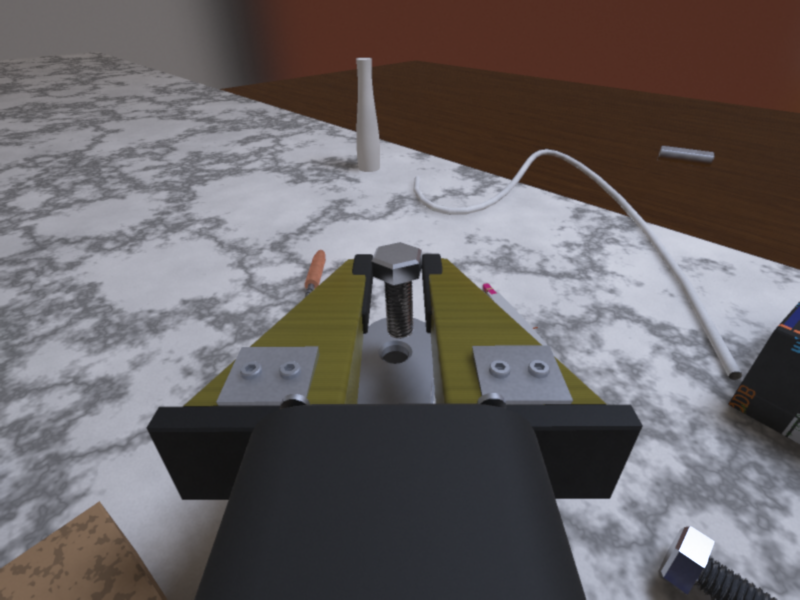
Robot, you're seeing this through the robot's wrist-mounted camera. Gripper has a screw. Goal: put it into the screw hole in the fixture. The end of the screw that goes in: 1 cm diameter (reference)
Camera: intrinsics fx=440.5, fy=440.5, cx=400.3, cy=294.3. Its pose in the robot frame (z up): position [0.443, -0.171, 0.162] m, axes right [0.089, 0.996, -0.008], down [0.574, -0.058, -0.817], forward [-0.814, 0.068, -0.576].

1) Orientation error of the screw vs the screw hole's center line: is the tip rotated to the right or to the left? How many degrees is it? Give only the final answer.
1 degree right
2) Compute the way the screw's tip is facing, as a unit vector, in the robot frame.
[0.03, 0.02, -1.00]
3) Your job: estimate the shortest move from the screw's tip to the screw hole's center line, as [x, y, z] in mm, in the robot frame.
[-0.3, -2.0, 0.0]
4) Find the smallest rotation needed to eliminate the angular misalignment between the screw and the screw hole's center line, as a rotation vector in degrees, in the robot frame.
[-1, 1, 0]
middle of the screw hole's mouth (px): x=395, y=351
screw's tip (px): x=400, y=330
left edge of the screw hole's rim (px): x=381, y=352
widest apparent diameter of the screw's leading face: 26 px
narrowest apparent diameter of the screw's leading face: 16 px
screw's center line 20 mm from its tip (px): x=398, y=285
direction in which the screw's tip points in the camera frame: [0.03, 0.83, 0.56]
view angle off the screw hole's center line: 47 degrees
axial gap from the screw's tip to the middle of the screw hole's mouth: 10 mm
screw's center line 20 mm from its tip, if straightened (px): x=399, y=286
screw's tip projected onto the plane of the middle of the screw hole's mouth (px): x=400, y=351
